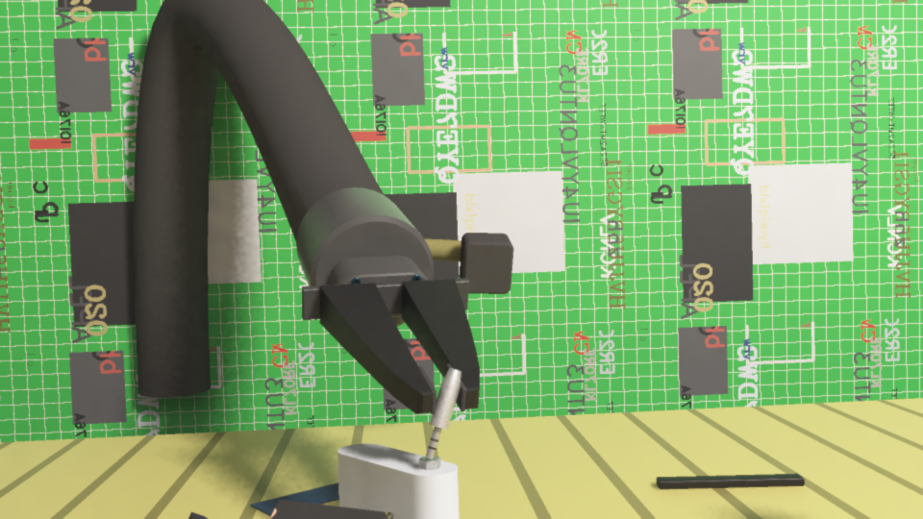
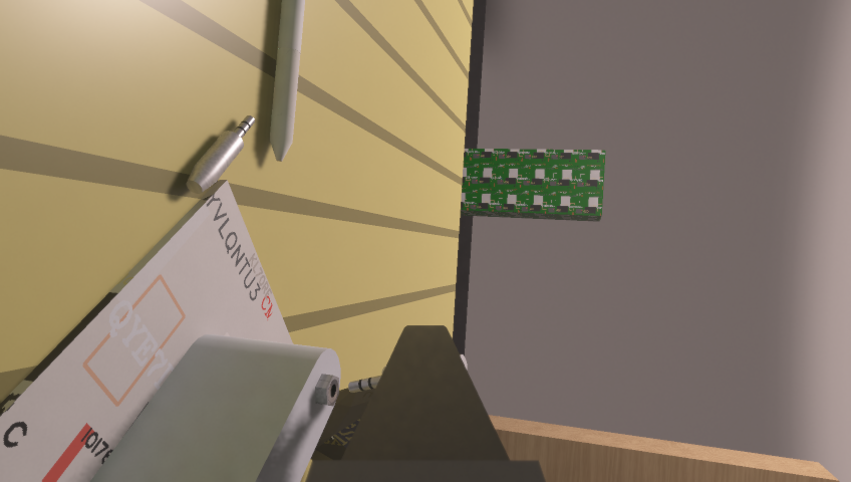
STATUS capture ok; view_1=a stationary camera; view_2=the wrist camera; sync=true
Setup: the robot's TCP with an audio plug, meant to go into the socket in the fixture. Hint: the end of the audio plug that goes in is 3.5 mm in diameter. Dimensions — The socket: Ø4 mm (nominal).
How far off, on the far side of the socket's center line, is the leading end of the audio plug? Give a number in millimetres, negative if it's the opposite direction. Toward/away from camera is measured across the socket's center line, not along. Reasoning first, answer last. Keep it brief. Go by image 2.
Image 2: tip at [350, 387], socket at [333, 390]
Image 1: tip at [429, 458], socket at [429, 458]
Let g be the gap along the axis, d the offset away from image 2's camera, and s the offset downward in image 2
s ≈ -1.7 mm
In image 2 it looks 5.1 mm out along the axis: 0.92 g + 0.4 d = 5.1
In image 1 it looks 0.1 mm out along the axis: 0.97 g - 0.25 d + 0.06 s = 0.1
Solving: g = 2.2 mm, d = 7.7 mm
Final answer: 7.7
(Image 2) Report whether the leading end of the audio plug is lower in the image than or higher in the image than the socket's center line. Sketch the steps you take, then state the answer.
Tip at [350, 387], socket at [333, 390]
Gap along the axis ≈ 2.2 mm
Pushed straight in, it lands at [343, 386]
Its miss has a component of 5.5 px toward the top of the picture
Scale that way ≈ 3.34 px/mm
Offset = 5.5 / 3.34 = 1.6 mm
Final answer: Higher
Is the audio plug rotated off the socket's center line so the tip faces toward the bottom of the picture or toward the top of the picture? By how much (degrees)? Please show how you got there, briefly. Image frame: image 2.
Tip at [350, 387]
10 mm back along its center line: [377, 381]
If it were straight, that would be at [379, 391]
The difference has a component of 9.4 px toward the top of the picture
At about 3.33 px/mm, that's 9.4 / 3.33 = 2.8 mm
Its back end leans asin(2.8 / 10) = 16° that way, so its tip points toward the bottom of the picture
Final answer: 16 deg down
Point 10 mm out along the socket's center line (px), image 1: [428, 435]
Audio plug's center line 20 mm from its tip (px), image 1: [442, 413]
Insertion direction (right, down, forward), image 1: [0.03, 1.00, 0.04]
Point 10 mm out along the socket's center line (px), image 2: [363, 395]
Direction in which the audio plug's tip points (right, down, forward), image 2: [-0.89, 0.27, 0.37]
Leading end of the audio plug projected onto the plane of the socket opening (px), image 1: [429, 463]
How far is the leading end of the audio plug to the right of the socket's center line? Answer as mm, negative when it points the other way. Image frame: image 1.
-0.2
